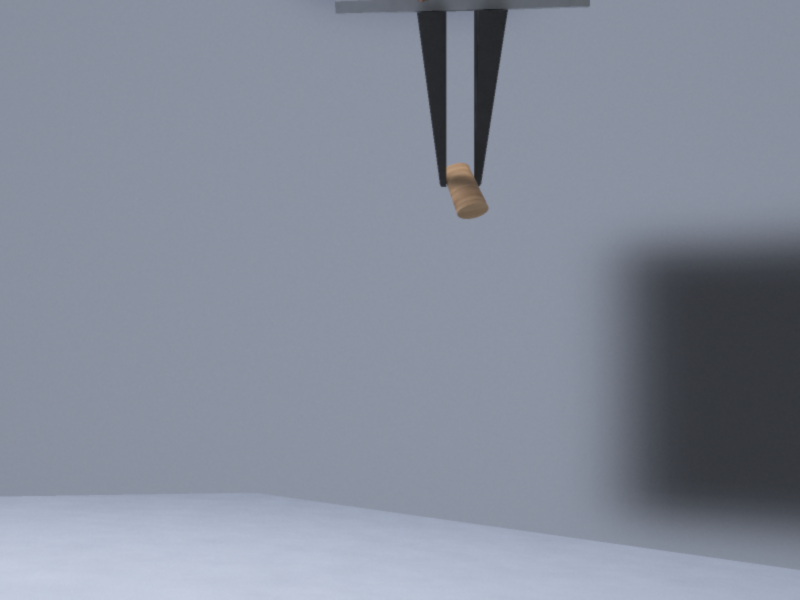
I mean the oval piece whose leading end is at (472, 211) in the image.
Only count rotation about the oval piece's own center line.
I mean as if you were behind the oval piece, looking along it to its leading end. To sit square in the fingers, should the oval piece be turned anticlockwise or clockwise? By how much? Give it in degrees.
12 degrees anticlockwise

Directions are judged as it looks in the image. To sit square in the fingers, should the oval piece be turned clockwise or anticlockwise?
clockwise

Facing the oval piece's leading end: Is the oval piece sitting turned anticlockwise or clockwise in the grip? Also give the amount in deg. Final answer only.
12 degrees anticlockwise

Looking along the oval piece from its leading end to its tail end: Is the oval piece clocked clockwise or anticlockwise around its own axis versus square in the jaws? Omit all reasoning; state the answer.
anticlockwise
